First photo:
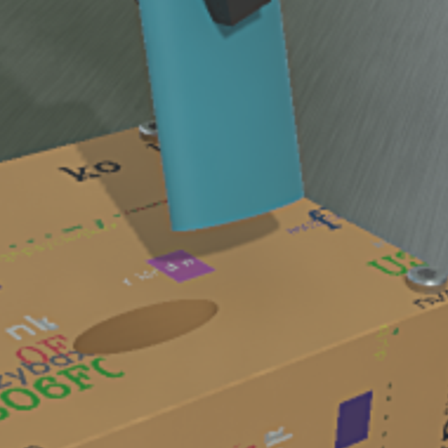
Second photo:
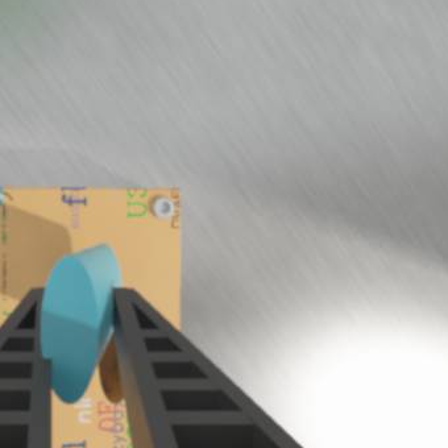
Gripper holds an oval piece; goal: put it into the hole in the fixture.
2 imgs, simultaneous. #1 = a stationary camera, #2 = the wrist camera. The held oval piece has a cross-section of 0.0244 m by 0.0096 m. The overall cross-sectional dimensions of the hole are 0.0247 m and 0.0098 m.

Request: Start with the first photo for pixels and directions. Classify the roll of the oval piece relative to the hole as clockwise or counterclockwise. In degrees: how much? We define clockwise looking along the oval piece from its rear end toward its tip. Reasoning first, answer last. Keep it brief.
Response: Across its tip, its midline runs from (176,230) to (298,194)
Matched to the hole, that would run from (176,230) to (298,194)
So it's rolled about 0°
So: 0°
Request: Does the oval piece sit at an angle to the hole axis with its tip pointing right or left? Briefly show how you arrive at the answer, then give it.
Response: Tip at (239,212)
20 mm back along its center line: (221,77)
If it were straight, that would be at (247,85)
The difference has a component of 26.6 px left
At about 6.96 px/mm, that's 26.6 / 6.96 = 3.8 mm
Its rear end leans asin(3.8 / 20) = 11° that way, so its tip points right
So: right
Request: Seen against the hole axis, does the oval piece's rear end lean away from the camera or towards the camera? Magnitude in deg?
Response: away, 15°
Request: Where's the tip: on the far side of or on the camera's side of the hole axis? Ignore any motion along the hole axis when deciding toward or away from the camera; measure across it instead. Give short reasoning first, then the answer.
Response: The first photo: tip at (239,212), hole at (147,326)
The second photo: tip at (103,289), hole at (115,360)
Let g be the gap along the axis, d the offset away from the first photo's camera, and s the offset to the right in the first photo
s ≈ 12.3 mm
In the first photo it looks 17.3 mm out along the axis: 0.87 g + 0.49 d - 0.01 s = 17.3
In the second photo it looks -14.2 mm out along the axis: 0.33 g - 0.94 d - 0.03 s = -14.2
Solving: g = 9.8 mm, d = 18.2 mm
So: far side
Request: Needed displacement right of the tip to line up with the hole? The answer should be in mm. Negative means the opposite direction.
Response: -12.3
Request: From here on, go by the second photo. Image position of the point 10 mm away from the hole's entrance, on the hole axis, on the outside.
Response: (124,368)
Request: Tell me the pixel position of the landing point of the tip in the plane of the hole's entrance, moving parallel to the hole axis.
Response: (95,285)
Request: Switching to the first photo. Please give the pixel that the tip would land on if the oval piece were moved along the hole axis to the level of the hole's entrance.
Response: (235,271)
